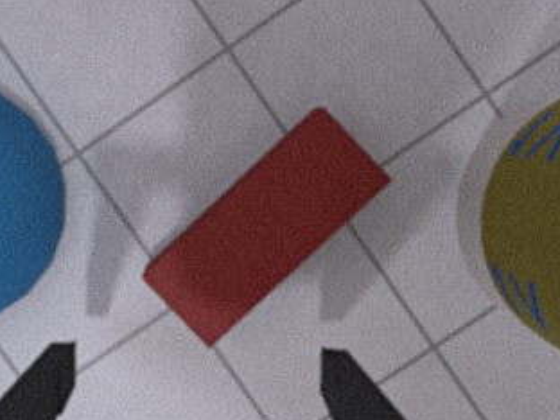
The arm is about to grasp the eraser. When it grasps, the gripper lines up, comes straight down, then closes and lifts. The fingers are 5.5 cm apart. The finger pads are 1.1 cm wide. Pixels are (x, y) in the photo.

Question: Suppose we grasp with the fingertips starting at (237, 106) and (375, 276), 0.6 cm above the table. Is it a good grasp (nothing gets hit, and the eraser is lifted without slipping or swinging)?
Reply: Yes
